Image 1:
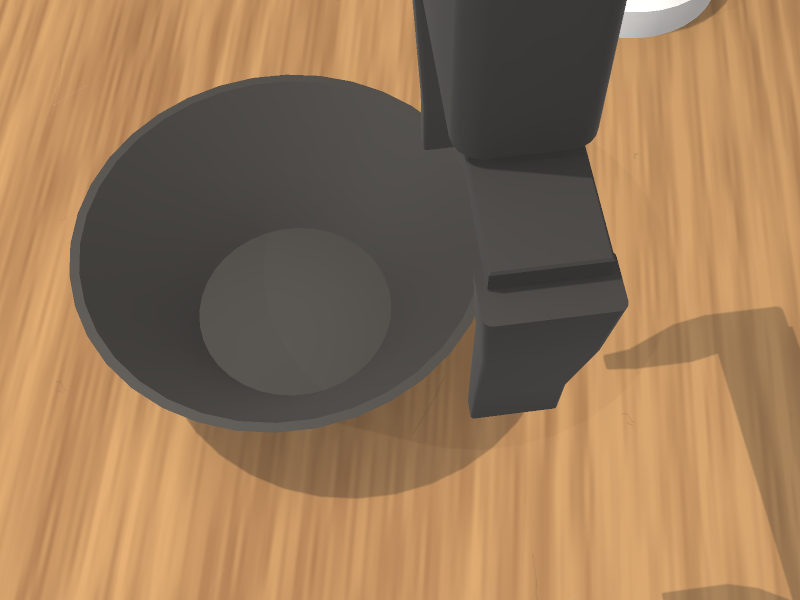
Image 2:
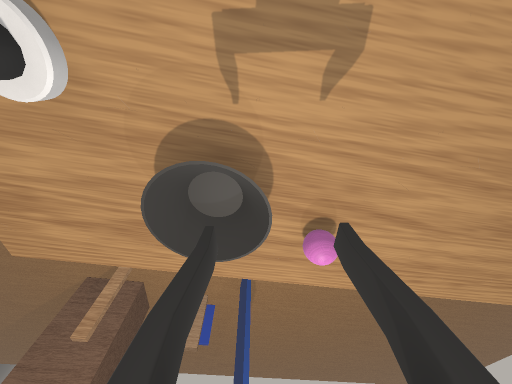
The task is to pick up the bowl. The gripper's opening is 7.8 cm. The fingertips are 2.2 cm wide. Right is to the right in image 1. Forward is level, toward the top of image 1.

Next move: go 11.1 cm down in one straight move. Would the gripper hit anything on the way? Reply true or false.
true
